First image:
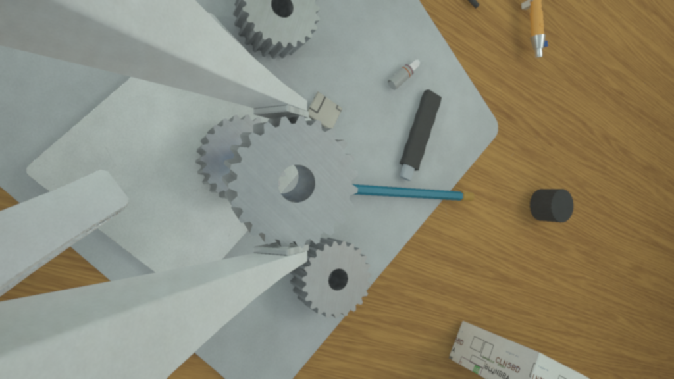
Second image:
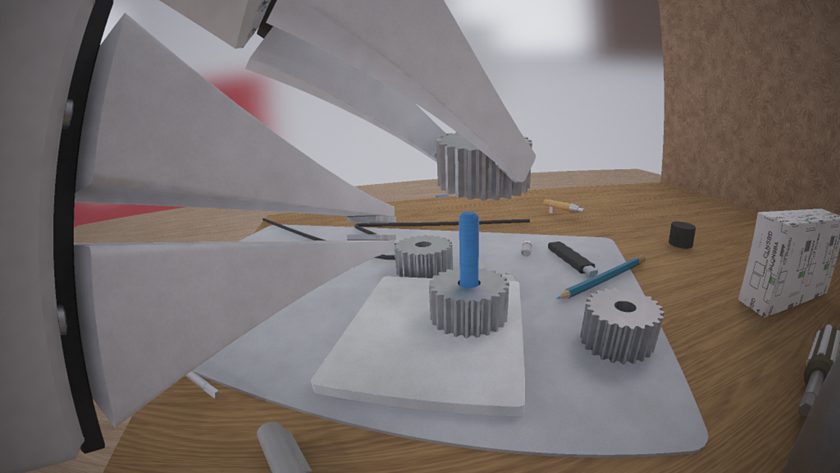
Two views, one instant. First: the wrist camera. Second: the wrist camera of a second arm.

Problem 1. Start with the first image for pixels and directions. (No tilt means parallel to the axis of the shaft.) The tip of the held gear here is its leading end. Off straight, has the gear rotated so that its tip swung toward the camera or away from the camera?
Away from the camera

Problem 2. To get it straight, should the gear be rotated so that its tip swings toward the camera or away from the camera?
Toward the camera

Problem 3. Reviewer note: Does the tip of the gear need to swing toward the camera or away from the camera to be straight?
The tip needs to swing 6° toward the camera.

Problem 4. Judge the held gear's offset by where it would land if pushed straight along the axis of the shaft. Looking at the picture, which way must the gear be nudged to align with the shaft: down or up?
Up

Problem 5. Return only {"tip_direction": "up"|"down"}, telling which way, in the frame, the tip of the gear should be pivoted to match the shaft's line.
{"tip_direction": "down"}

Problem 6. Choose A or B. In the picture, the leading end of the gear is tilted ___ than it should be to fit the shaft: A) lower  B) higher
B

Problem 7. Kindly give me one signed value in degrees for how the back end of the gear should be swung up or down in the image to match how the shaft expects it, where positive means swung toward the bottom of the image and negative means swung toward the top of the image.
-6°
